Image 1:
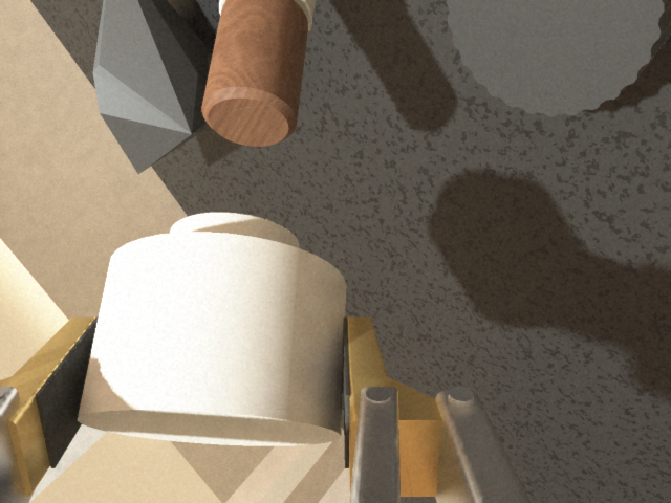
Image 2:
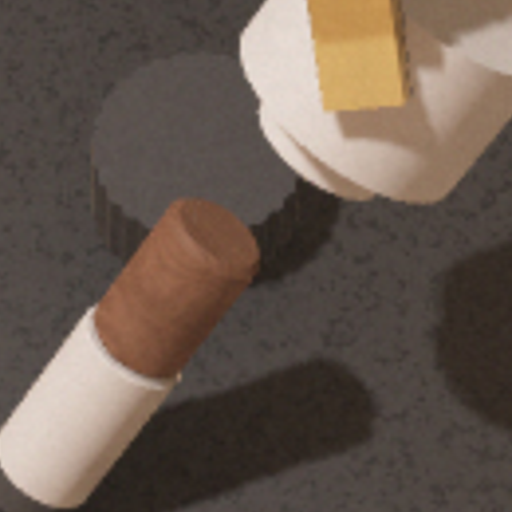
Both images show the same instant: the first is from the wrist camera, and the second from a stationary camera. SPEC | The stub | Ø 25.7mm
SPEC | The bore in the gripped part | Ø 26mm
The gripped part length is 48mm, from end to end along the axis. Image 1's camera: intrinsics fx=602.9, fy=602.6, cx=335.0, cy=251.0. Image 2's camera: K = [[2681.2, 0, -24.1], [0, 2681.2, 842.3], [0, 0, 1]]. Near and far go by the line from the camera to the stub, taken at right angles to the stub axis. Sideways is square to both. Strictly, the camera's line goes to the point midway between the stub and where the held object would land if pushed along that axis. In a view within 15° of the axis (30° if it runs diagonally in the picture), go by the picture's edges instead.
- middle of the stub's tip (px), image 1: x=248, y=123
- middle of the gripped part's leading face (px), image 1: x=235, y=241
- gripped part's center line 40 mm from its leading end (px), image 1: x=217, y=397
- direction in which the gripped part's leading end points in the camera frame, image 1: [0.04, -0.91, 0.40]
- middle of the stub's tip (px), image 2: x=219, y=232
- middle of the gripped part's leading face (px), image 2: x=319, y=148
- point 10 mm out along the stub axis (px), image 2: x=242, y=201
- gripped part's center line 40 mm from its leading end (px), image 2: x=426, y=9
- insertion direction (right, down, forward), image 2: [-0.48, 0.56, 0.67]
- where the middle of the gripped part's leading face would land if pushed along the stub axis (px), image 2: x=241, y=249
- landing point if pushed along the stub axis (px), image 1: x=251, y=137
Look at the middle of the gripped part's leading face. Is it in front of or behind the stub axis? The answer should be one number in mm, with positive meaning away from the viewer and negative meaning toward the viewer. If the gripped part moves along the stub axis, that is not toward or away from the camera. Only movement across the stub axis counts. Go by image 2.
0
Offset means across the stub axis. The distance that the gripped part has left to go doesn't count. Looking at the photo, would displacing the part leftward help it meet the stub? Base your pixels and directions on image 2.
Yes
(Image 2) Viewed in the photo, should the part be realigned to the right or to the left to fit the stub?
Left
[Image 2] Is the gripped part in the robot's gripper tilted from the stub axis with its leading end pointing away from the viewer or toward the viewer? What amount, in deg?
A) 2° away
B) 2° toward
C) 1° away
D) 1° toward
B
